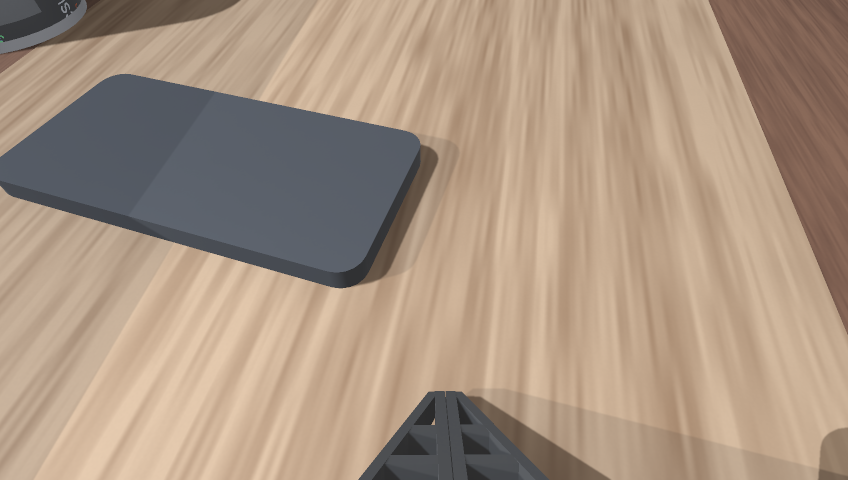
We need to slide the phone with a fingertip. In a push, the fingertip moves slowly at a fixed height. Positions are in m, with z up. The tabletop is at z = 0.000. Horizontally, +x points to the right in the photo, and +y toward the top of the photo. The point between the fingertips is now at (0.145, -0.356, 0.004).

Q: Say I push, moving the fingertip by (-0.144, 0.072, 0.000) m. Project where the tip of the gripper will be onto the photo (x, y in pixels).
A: (22, 194)

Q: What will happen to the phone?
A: It slides along with almost no turn.

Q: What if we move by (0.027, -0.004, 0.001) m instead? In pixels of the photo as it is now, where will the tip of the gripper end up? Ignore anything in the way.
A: (555, 414)

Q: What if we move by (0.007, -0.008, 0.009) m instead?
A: (477, 422)

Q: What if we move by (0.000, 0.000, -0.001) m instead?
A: (444, 402)

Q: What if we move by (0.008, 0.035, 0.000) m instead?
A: (469, 282)

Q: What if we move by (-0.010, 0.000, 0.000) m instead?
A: (404, 401)
